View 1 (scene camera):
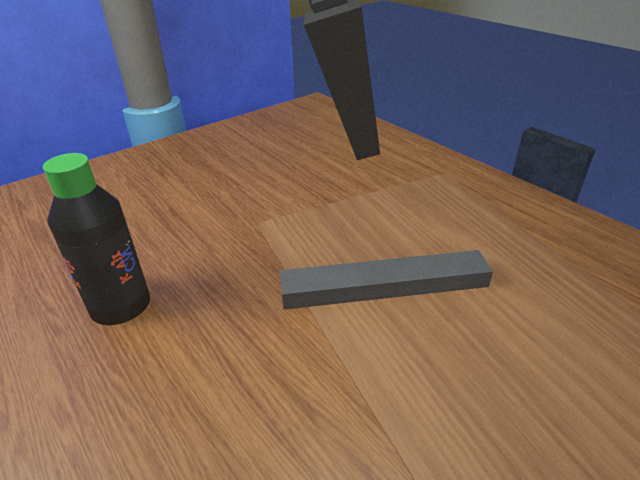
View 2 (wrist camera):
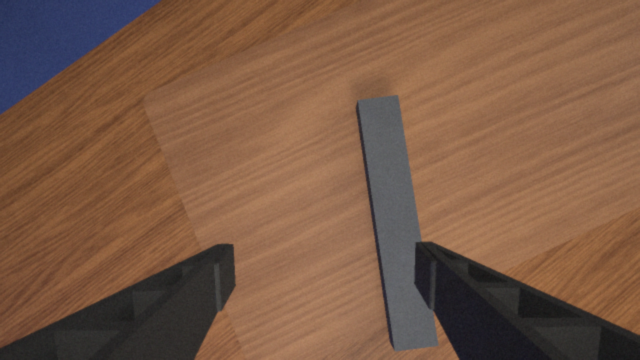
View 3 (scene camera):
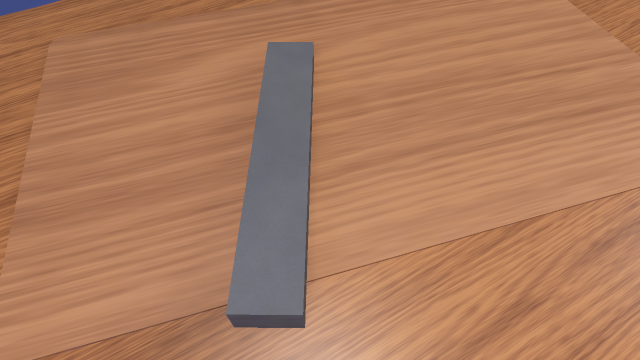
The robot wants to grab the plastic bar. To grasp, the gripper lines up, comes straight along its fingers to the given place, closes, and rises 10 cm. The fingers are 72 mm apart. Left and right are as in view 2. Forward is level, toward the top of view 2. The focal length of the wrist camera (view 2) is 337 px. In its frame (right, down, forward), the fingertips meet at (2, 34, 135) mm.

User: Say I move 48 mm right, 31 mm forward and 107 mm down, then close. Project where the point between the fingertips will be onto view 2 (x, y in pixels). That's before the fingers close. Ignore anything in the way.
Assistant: (390, 200)

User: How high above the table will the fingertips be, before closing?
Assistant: 13 mm

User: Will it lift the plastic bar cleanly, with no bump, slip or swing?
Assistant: Yes.
